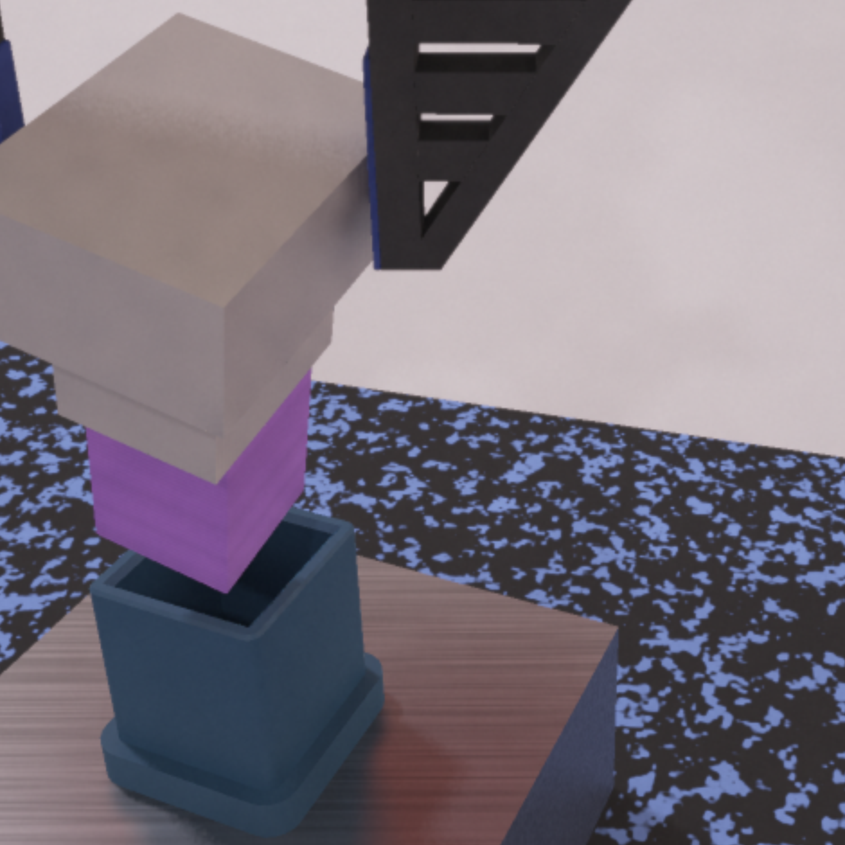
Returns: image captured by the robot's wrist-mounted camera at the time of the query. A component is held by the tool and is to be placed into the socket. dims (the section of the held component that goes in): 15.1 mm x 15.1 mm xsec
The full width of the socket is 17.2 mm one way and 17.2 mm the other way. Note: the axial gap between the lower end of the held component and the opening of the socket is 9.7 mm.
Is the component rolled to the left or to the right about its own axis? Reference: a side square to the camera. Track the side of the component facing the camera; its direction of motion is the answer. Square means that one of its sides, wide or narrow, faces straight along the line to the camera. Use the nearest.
Left
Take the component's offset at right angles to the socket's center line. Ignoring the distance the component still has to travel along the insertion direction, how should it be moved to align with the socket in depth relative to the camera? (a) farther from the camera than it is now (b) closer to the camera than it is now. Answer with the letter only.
a
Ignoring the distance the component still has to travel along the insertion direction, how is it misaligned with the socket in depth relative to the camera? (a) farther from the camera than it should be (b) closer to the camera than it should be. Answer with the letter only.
b
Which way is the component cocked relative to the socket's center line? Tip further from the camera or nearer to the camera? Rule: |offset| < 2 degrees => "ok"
Further
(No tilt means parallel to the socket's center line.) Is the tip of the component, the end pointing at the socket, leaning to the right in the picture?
No
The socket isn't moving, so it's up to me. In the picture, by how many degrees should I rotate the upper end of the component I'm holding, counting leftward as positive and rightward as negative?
5°
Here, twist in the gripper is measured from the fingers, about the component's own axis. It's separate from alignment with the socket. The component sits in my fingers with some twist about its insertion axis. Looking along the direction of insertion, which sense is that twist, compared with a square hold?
Clockwise
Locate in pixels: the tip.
[203, 515]
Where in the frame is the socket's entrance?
[225, 554]
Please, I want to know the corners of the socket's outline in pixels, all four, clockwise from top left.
[112, 581], [206, 494], [332, 528], [247, 621]
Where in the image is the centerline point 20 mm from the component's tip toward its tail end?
[201, 382]
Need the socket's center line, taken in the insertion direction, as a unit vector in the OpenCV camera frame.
[0.00, 0.89, 0.46]
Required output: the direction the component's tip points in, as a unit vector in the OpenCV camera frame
[-0.16, 0.73, 0.67]
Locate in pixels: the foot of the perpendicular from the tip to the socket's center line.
[215, 481]
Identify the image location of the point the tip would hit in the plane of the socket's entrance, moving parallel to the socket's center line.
[213, 589]
